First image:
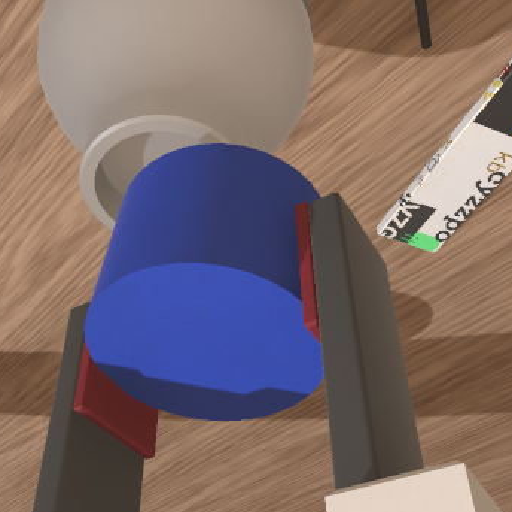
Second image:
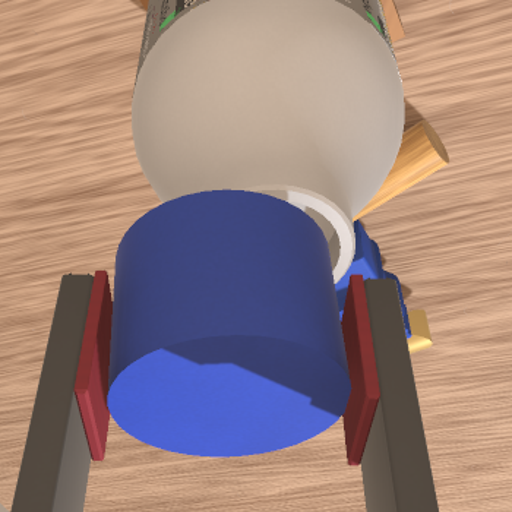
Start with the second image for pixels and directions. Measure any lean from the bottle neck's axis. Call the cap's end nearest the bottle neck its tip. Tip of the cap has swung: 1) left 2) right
1
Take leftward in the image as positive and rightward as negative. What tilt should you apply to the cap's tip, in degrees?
-3°
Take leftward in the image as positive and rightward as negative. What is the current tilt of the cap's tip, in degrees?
3°
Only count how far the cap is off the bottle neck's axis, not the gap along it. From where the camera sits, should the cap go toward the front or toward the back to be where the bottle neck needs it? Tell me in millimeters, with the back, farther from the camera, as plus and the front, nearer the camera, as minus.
+8 mm
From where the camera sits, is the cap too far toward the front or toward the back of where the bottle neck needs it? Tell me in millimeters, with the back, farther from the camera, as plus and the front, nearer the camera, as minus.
-8 mm
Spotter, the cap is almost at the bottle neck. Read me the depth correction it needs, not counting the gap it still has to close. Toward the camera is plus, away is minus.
-8 mm
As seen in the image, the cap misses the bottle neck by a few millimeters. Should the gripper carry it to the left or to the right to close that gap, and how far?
To the right, 10 mm
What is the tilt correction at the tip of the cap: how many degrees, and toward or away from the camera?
5° away from the camera
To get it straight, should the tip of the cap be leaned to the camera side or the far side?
Lean it 5° to the far side.
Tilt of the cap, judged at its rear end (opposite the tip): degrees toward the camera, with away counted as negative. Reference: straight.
-5°
